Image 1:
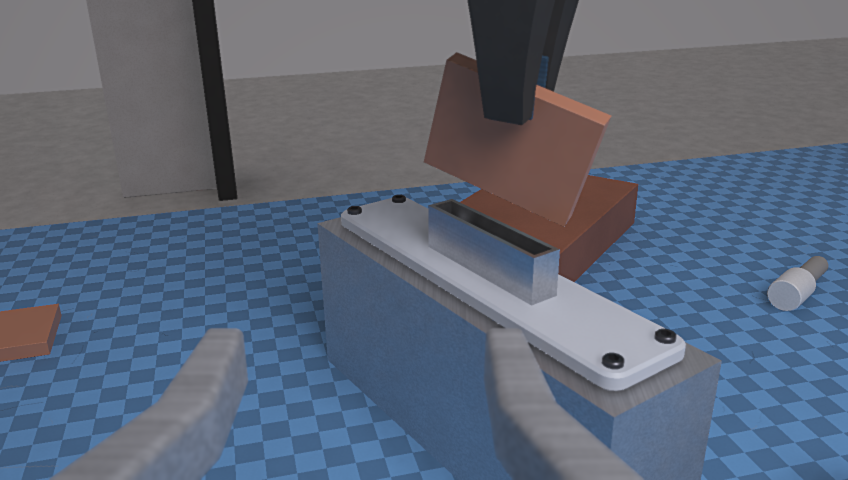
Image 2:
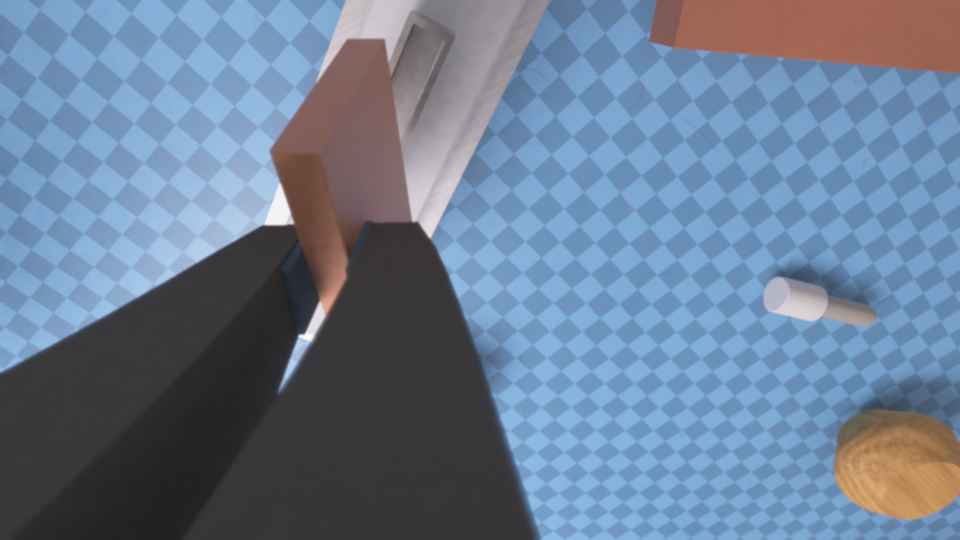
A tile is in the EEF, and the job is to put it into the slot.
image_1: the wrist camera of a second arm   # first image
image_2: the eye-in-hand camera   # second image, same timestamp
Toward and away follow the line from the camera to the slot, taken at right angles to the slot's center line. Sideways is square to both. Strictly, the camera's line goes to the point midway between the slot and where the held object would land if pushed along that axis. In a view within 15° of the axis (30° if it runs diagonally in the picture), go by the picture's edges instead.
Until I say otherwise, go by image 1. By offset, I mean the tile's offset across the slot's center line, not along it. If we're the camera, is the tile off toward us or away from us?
away from us
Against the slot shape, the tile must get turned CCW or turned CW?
CW
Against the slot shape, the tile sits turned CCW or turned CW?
CCW
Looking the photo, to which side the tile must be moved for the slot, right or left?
Left
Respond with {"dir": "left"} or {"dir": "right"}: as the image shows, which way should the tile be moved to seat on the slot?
{"dir": "left"}
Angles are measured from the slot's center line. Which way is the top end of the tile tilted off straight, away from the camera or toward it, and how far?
Toward the camera, 15 degrees
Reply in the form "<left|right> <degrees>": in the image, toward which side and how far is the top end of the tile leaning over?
right 13
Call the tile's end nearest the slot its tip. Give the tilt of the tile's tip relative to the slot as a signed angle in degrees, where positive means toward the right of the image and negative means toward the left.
-13°
